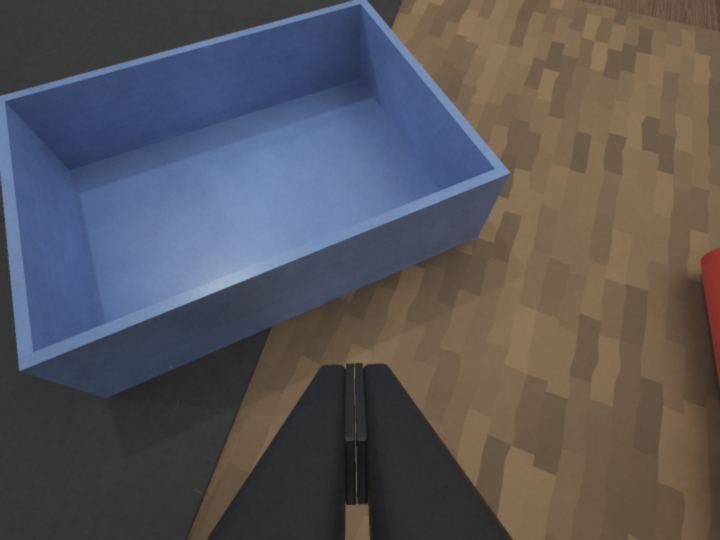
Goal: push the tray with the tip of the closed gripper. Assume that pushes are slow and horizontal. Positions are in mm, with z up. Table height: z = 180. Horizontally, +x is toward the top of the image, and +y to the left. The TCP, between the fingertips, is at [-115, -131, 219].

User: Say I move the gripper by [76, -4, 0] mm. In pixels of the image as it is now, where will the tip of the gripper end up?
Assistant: [367, 183]

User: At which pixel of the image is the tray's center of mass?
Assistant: [255, 182]

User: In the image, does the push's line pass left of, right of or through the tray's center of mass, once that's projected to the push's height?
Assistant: Right of it

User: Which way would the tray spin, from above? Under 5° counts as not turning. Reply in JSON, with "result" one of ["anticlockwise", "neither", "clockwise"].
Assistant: {"result": "anticlockwise"}

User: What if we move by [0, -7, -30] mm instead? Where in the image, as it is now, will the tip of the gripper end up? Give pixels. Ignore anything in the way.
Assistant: [373, 405]

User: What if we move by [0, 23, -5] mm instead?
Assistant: [276, 392]
